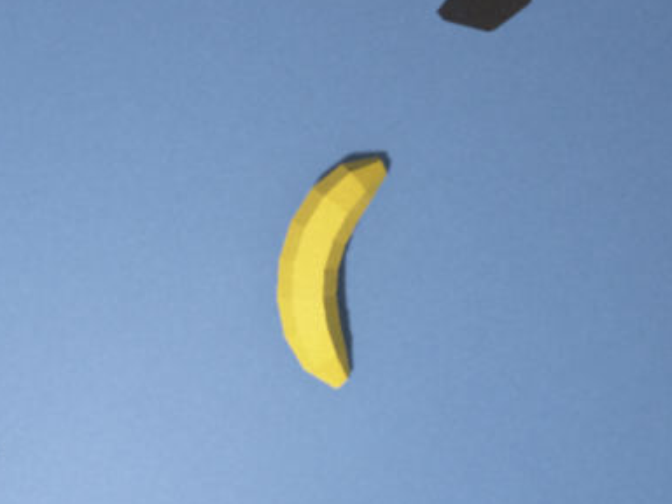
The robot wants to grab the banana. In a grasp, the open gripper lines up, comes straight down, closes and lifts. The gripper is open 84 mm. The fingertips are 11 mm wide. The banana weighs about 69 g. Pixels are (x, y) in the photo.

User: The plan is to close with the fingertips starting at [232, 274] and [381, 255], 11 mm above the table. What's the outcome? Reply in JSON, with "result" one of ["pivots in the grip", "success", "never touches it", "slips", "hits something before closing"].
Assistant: {"result": "success"}
